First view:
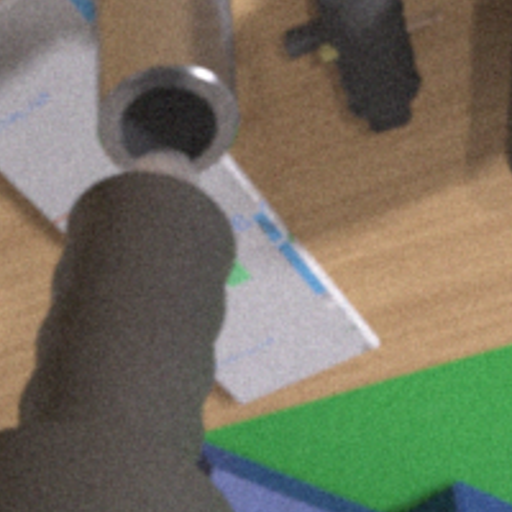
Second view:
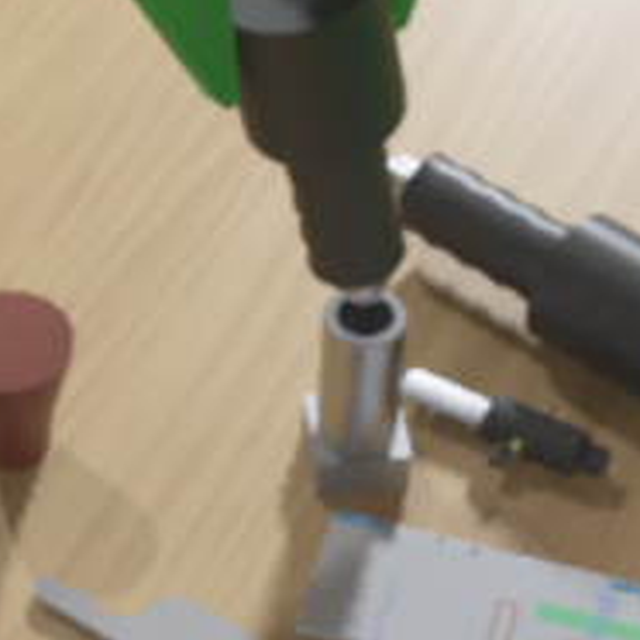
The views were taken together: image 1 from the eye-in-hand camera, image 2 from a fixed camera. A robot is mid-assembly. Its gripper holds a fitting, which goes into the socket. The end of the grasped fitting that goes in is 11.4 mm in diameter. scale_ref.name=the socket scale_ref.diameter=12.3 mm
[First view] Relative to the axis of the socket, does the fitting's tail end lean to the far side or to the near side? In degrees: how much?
Near side, 6°
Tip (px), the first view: [166, 171]
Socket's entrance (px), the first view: [167, 128]
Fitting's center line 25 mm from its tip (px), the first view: [132, 324]
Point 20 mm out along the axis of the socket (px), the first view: [172, 257]
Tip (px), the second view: [365, 292]
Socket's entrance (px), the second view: [365, 314]
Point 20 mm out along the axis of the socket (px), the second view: [370, 246]
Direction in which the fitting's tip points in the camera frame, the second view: [0.24, 0.65, 0.73]
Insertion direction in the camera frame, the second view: [0.04, 0.69, 0.72]
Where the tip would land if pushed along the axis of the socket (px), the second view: [363, 315]
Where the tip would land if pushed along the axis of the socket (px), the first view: [164, 128]

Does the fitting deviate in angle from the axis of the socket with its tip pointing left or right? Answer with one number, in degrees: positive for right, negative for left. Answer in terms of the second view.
11
